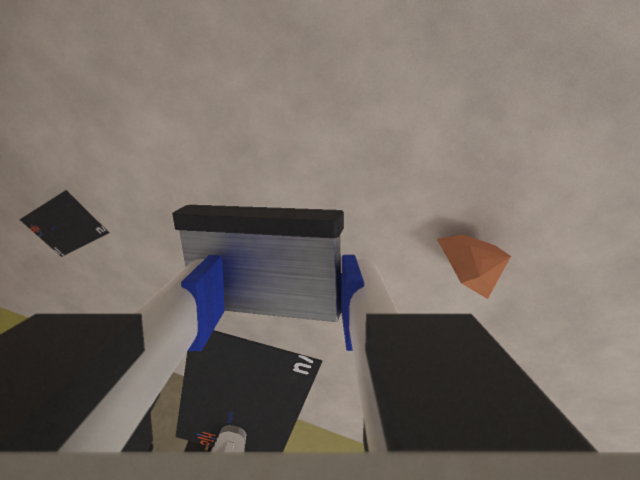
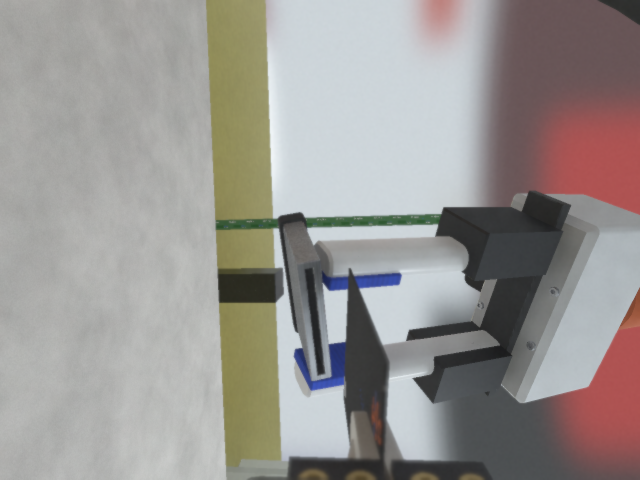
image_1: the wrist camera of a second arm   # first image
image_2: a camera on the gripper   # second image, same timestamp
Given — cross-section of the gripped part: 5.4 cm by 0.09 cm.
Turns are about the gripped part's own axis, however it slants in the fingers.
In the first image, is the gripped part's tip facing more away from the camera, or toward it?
Toward
